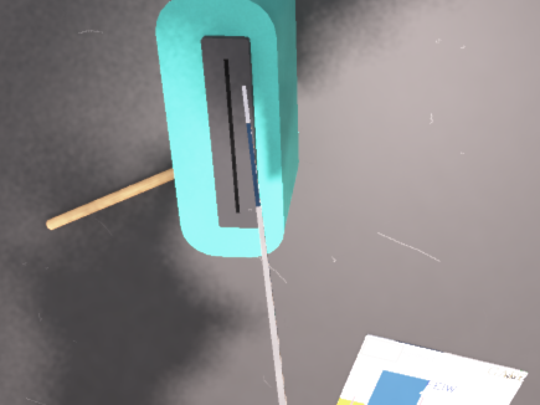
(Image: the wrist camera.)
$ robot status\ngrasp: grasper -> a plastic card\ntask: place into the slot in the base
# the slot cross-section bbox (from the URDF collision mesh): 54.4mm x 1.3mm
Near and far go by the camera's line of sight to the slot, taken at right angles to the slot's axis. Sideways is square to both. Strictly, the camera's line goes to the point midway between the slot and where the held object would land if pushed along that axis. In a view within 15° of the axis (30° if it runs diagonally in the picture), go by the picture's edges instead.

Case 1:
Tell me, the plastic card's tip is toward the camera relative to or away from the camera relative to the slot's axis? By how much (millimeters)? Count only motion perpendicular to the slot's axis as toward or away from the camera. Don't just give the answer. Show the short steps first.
Tip at (254, 165), slot at (232, 140)
Gap along the axis ≈ 22.2 mm
Pushed straight in, it lands at (267, 128)
Its miss has a component of 24.4 px toward the camera
Scale that way ≈ 2.8 px/mm
Offset = 24.4 / 2.8 = 8.7 mm
Answer: Toward, 8.7 mm
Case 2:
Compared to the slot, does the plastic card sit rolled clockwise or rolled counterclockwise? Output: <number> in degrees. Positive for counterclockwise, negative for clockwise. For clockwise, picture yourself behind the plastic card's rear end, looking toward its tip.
+2
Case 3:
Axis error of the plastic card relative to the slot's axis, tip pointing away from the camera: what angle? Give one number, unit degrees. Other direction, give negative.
-7
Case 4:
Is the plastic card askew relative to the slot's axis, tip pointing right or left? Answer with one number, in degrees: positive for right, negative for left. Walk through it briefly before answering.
Tip at (254, 165)
50 mm back along its center line: (274, 330)
If it were straight, that would be at (206, 298)
The difference has a component of 78.5 px right
At about 5.0 px/mm, that's 78.5 / 5.0 = 15.7 mm
Its rear end leans asin(15.7 / 50) = 18° that way, so its tip points left
Answer: -18
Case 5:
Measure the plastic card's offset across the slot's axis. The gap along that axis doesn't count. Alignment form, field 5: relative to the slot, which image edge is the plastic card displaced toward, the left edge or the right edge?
Right edge
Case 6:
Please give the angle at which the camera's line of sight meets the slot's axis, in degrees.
31°
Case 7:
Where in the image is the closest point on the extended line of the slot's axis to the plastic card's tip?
(214, 178)
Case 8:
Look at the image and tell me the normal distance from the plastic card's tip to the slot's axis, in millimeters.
12.2 mm
